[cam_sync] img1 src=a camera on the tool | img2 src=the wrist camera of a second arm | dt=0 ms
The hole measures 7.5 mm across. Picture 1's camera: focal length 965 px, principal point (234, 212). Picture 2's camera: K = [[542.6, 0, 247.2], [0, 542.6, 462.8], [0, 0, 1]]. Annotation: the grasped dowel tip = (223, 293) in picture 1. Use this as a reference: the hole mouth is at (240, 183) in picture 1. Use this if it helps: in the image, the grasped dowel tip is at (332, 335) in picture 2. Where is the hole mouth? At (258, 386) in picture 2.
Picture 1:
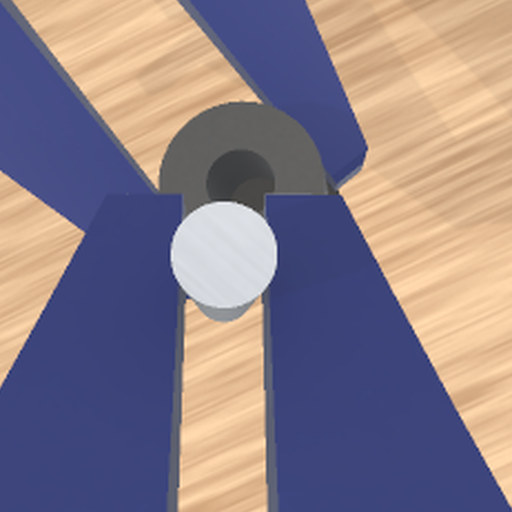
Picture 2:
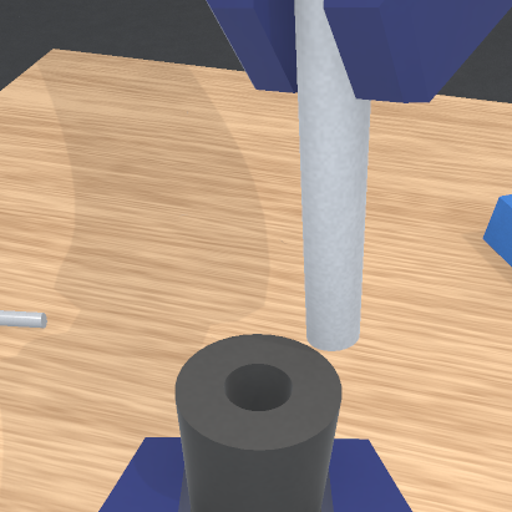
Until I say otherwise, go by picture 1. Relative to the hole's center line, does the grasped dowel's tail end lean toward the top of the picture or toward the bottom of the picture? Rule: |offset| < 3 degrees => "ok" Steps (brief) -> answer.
Tip at (223, 293)
30 mm back along its center line: (224, 274)
If it were straight, that would be at (172, 281)
The difference has a component of 6.5 px toward the top of the picture
At about 13.26 px/mm, that's 6.5 / 13.26 = 0.5 mm
Its tail end leans asin(0.5 / 30) = 1° that way, so its tip points toward the bottom of the picture
So: ok
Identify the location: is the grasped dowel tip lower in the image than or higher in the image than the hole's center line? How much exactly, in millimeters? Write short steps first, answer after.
Tip at (223, 293), hole at (240, 183)
Gap along the axis ≈ 0.6 mm
Pushed straight in, it lands at (224, 293)
Its miss has a component of 109.7 px toward the bottom of the picture
Scale that way ≈ 9.28 px/mm
Offset = 109.7 / 9.28 = 11.8 mm
So: Lower, 11.8 mm
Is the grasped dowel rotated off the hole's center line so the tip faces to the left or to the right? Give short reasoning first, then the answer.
Tip at (223, 293)
30 mm back along its center line: (224, 274)
If it were straight, that would be at (172, 281)
The difference has a component of 50.9 px to the right
At about 13.1 px/mm, that's 50.9 / 13.1 = 3.9 mm
Its tail end leans asin(3.9 / 30) = 7° that way, so its tip points to the left
So: Left
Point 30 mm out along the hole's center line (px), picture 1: (196, 128)
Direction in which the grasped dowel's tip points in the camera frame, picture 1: [-0.01, 0.13, 0.99]
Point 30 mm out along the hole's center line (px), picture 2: (265, 48)
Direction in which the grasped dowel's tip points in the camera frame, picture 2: [0.11, 0.68, 0.73]
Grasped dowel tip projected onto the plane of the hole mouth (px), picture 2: (332, 339)
